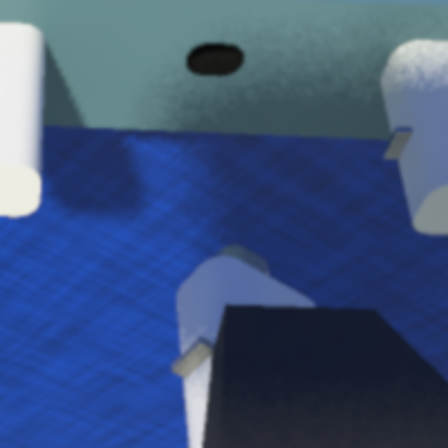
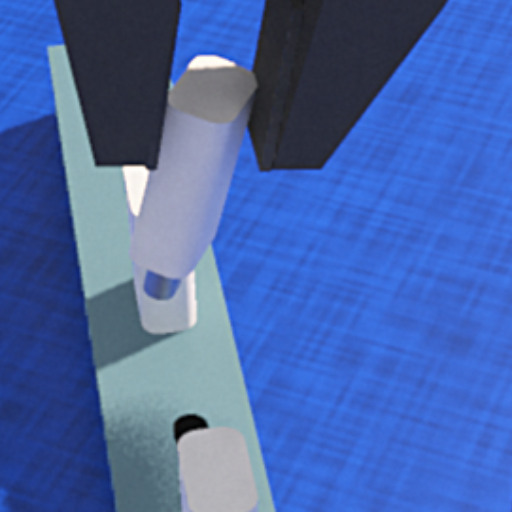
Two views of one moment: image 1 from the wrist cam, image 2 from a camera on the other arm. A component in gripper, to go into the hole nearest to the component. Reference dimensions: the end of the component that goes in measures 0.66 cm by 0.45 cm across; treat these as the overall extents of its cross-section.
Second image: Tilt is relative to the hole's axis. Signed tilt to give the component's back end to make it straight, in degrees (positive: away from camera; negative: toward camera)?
-4°
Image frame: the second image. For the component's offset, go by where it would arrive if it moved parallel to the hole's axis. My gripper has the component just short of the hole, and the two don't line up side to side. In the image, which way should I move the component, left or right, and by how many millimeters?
Right, 3 mm
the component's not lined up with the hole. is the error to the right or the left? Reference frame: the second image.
to the left
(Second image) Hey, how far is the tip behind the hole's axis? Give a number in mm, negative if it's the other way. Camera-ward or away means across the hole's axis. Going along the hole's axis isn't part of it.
-1
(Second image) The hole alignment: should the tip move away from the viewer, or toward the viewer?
away
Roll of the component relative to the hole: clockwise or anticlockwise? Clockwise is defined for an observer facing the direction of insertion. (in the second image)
clockwise
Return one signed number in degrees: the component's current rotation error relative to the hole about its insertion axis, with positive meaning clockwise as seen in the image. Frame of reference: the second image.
28
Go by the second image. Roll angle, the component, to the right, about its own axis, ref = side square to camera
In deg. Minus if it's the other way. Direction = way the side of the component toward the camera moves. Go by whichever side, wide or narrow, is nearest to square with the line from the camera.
-11
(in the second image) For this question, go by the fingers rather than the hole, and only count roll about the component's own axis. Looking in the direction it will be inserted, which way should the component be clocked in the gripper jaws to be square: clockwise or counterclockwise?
Counterclockwise
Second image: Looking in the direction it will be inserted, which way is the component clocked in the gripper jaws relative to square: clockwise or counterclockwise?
Clockwise
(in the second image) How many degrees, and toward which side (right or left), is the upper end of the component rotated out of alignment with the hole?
15° to the right
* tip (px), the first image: [239, 264]
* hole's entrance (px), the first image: [214, 60]
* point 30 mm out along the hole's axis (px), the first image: [233, 244]
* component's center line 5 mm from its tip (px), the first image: [244, 291]
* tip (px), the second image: [161, 286]
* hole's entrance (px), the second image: [191, 431]
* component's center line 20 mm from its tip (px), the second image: [193, 163]
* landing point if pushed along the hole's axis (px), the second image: [173, 440]
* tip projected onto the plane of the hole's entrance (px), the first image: [219, 78]
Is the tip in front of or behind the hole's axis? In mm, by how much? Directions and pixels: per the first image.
3 mm behind
